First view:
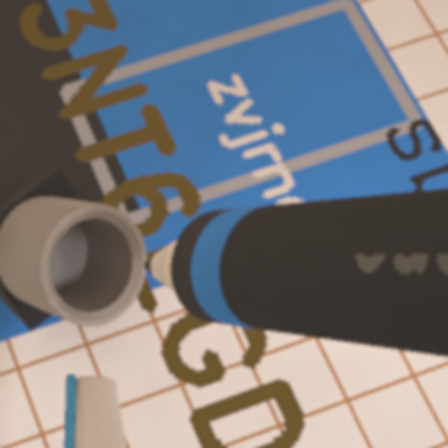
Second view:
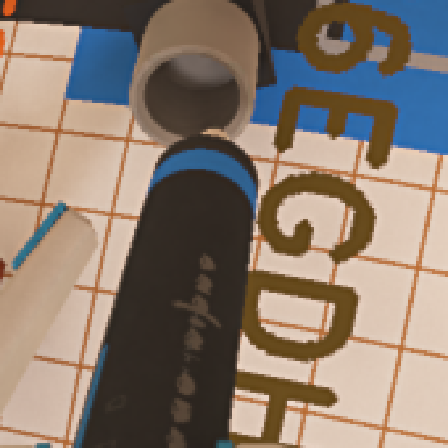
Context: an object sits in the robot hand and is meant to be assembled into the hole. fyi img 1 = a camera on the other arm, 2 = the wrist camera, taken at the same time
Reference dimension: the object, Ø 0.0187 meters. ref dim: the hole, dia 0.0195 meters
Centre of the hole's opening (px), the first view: (96, 267)
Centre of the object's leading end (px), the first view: (148, 265)
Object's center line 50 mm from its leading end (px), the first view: (321, 270)
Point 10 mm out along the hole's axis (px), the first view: (120, 274)
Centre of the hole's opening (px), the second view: (191, 101)
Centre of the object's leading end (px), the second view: (217, 129)
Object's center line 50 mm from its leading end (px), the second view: (190, 252)
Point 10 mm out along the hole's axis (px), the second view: (187, 125)
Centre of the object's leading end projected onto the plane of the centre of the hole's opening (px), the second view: (221, 102)
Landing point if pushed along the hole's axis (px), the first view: (120, 258)
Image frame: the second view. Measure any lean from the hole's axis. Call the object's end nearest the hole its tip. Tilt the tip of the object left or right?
Left
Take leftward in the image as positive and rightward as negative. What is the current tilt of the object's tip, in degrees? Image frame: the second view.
-2.2°
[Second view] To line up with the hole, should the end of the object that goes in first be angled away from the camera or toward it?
toward
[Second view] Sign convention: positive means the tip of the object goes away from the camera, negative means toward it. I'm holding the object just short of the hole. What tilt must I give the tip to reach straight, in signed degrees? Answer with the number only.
-7.8
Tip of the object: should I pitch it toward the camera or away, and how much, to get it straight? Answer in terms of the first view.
Toward, 5.4°
